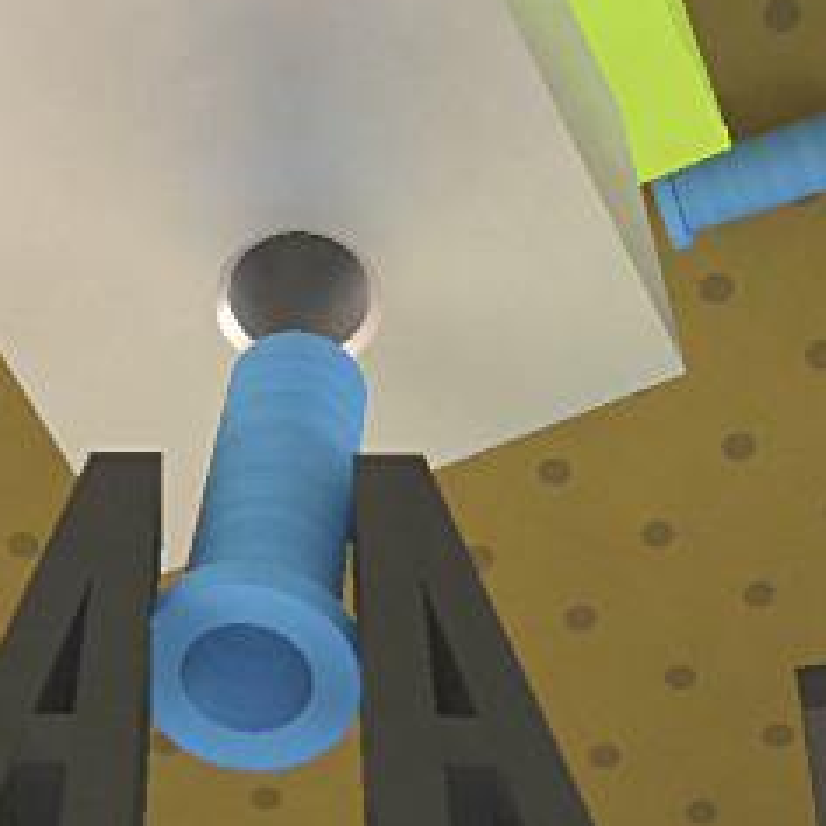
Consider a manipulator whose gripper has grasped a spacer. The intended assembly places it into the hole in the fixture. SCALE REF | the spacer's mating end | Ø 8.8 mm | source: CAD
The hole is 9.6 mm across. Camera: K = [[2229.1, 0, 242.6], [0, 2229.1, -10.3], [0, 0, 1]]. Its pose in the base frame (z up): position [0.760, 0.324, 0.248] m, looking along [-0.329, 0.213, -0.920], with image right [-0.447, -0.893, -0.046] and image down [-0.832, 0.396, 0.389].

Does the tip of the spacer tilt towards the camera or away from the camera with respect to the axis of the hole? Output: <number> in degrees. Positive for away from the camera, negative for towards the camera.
1
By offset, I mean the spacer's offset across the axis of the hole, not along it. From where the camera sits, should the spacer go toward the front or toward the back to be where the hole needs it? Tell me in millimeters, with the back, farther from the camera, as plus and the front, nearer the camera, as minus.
-1.8 mm
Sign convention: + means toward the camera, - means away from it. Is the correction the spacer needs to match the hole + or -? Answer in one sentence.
The correction is +.
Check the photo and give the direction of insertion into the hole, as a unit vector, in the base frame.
[0.00, 0.00, -1.00]
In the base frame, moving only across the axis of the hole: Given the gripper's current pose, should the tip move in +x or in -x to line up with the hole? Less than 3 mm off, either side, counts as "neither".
neither
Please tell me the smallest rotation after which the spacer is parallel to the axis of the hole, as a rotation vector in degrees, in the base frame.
[3, -3, 0]
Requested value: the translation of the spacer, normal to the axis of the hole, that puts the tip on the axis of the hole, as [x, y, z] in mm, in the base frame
[1.6, -0.7, 0.0]
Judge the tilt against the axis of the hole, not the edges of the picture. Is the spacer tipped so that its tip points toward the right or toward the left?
Its tip points toward the right.
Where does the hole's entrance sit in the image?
x=299, y=301
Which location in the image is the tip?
x=297, y=391
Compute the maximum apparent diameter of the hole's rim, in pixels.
144 px
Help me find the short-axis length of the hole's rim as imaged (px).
124 px
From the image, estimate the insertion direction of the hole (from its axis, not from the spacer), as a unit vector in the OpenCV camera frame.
[0.05, -0.39, 0.92]
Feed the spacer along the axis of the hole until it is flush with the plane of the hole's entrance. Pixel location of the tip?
x=300, y=324
